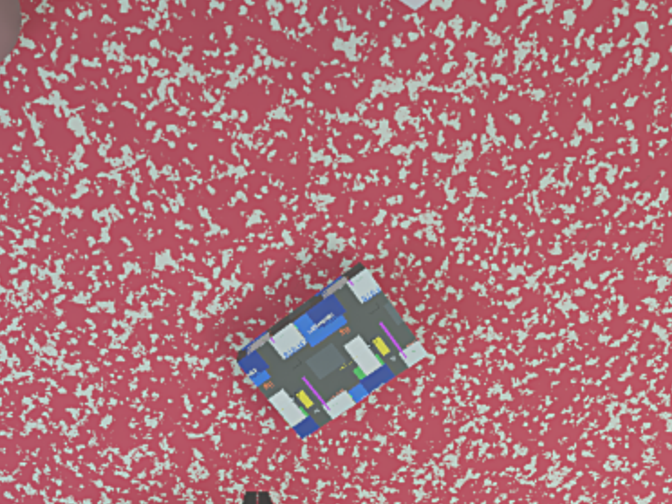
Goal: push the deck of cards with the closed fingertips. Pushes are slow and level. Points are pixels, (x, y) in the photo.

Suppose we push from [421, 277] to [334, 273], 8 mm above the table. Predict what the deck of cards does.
It slides, and turns counterclockwise by about 25° (seen from above).

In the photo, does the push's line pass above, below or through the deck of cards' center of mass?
Above it

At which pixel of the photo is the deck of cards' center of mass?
[330, 353]

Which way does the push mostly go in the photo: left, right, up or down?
left
